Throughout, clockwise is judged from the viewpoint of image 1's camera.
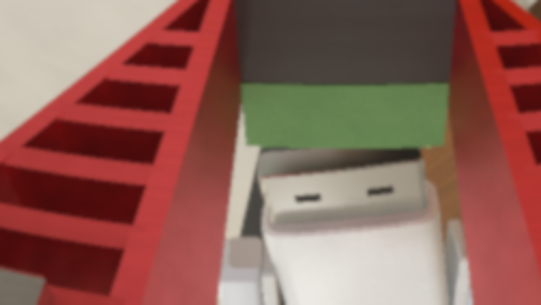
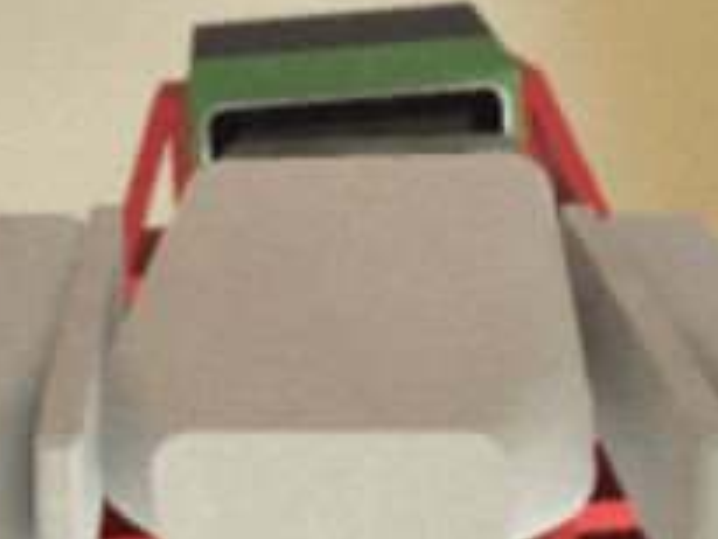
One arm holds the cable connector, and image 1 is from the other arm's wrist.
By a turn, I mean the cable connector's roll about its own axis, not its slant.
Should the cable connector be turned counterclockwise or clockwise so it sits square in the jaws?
counterclockwise
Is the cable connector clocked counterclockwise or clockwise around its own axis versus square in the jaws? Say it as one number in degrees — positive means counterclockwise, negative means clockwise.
-4
